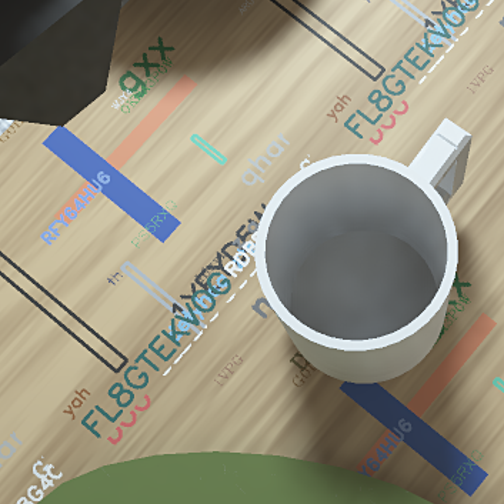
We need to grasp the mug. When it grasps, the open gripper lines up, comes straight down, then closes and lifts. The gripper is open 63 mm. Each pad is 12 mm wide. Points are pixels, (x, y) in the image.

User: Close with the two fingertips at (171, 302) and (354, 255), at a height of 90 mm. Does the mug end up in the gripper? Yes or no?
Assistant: No
